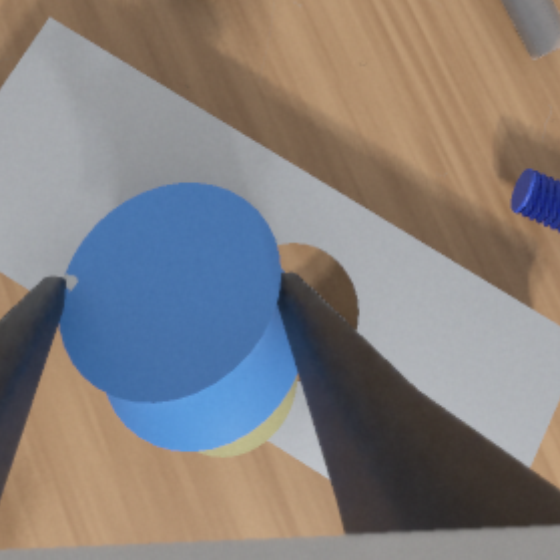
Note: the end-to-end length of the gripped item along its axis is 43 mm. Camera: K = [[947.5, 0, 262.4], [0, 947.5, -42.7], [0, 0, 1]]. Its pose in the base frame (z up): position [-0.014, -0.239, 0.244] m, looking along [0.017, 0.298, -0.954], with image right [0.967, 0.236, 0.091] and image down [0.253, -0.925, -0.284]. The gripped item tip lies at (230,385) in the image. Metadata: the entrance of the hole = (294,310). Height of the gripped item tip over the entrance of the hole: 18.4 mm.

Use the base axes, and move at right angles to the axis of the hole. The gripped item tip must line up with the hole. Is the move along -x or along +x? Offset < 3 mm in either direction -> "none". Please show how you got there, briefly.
Move right ≈ 15.2 mm, along [0.97, 0.24, 0.00]
Move toward the bottom of the picture ≈ -12.5 mm, along [0.24, -0.97, 0.00]
x: 15.2 × 0.97 + -12.5 × 0.24 = 11.7 mm
Final answer: +x

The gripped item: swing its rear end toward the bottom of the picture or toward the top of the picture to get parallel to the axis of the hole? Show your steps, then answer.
Tip at (230,385)
30 mm back along its center line: (189,318)
If it were straight, that would be at (241,411)
The difference has a component of 89.7 px toward the top of the picture
At about 6.26 px/mm, that's 89.7 / 6.26 = 14.3 mm
Its rear end leans asin(14.3 / 30) = 28° that way, so its tip points toward the bottom of the picture
Final answer: Down

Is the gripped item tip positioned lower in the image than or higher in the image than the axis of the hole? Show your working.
Tip at (230,385), hole at (294,310)
Gap along the axis ≈ 18.4 mm
Pushed straight in, it lands at (225,372)
Its miss has a component of 61.2 px toward the bottom of the picture
Scale that way ≈ 4.89 px/mm
Offset = 61.2 / 4.89 = 12.5 mm
Final answer: Lower

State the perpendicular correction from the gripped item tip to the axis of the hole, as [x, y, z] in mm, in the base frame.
[11.8, 15.8, 0.0]

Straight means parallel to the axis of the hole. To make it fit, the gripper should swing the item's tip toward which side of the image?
Left

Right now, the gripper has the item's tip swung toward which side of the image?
Right
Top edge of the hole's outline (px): (294,243)
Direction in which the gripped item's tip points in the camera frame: [0.22, 0.70, 0.68]
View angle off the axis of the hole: 8°
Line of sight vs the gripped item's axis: 26°
